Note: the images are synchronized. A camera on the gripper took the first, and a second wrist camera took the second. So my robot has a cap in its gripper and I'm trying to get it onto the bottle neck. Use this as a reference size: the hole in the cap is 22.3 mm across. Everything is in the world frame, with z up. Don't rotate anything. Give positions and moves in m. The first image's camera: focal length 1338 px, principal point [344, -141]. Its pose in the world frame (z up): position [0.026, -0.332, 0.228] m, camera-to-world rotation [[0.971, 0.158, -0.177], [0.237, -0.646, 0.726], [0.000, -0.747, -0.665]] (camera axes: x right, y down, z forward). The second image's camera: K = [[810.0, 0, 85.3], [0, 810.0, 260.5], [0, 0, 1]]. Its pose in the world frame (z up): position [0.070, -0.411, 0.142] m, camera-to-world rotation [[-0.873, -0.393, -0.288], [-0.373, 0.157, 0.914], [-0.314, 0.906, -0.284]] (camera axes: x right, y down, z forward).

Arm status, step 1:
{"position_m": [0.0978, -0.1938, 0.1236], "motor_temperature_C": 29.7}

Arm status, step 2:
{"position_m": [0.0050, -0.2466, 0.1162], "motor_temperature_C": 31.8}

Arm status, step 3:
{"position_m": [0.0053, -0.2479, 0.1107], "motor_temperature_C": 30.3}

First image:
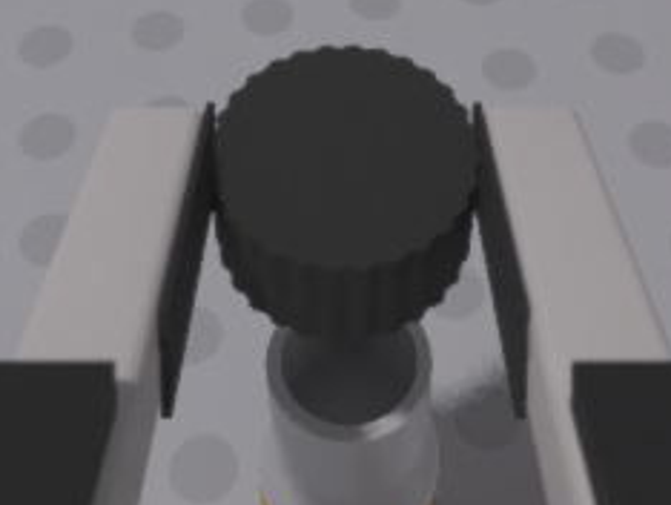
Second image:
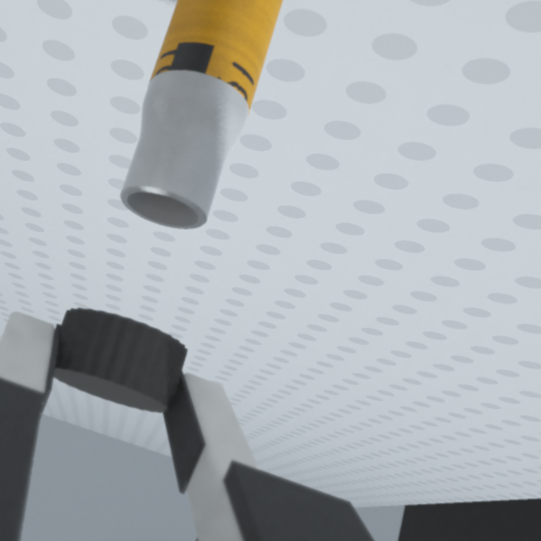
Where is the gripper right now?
[0.0053, -0.2479, 0.1107]
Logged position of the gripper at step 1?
[0.0978, -0.1938, 0.1236]
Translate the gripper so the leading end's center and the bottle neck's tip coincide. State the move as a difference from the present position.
[0.0006, 0.0003, -0.0294]
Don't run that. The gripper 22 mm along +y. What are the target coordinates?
[0.0053, -0.2259, 0.1107]
